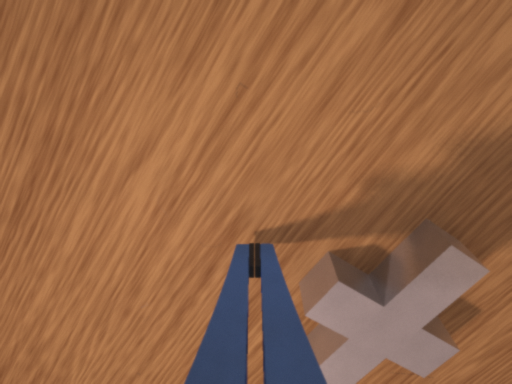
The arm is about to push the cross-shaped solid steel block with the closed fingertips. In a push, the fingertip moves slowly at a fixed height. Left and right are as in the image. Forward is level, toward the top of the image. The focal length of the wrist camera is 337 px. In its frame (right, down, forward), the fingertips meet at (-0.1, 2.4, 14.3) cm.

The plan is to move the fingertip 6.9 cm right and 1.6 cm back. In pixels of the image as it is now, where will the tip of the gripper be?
(410, 278)

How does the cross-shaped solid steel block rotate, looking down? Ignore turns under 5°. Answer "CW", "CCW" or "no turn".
CW
